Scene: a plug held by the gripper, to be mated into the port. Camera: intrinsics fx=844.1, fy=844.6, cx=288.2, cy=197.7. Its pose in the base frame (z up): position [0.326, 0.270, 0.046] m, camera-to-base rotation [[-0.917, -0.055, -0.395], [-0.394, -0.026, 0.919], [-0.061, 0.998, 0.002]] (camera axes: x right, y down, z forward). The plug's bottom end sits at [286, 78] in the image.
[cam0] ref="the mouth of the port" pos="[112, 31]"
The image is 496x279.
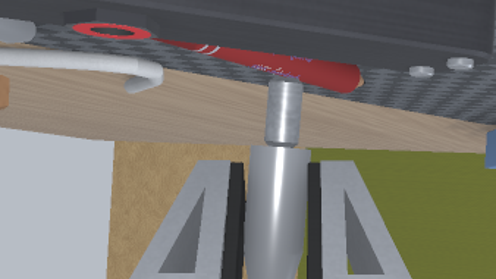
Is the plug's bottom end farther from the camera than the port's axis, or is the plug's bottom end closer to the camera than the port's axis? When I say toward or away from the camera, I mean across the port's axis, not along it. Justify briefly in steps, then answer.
Tip at [286, 78], port at [112, 31]
Gap along the axis ≈ 2.5 mm
Pushed straight in, it lands at [287, 62]
Its miss has a component of 16.8 px farther from the camera
Scale that way ≈ 1.14 px/mm
Offset = 16.8 / 1.14 = 14.7 mm
Answer: Farther

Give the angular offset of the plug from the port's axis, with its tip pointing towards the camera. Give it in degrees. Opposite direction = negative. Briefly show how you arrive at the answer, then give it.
Tip at [286, 78]
30 mm back along its center line: [271, 265]
If it were straight, that would be at [274, 266]
The difference has a component of 1.3 px farther from the camera
At about 0.79 px/mm, that's 1.3 / 0.79 = 1.6 mm
Its tail end leans asin(1.6 / 30) = 3° that way, so its tip points closer to the camera
Answer: 3

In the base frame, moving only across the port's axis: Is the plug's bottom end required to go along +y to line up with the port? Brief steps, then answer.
Move right ≈ -26.0 mm, along [-0.96, -0.29, 0.00]
Move farther from the camera ≈ -14.8 mm, along [-0.29, 0.96, 0.00]
y: -26.0 × -0.29 + -14.8 × 0.96 = -6.7 mm
Answer: No

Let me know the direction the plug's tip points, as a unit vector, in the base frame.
[0.00, -0.05, -1.00]

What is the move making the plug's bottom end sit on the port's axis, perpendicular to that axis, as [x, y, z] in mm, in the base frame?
[29.2, -6.5, 0.0]
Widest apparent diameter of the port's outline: 45 px
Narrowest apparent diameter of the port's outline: 8 px
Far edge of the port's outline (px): [114, 35]
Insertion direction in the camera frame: [0.06, -1.00, 0.00]
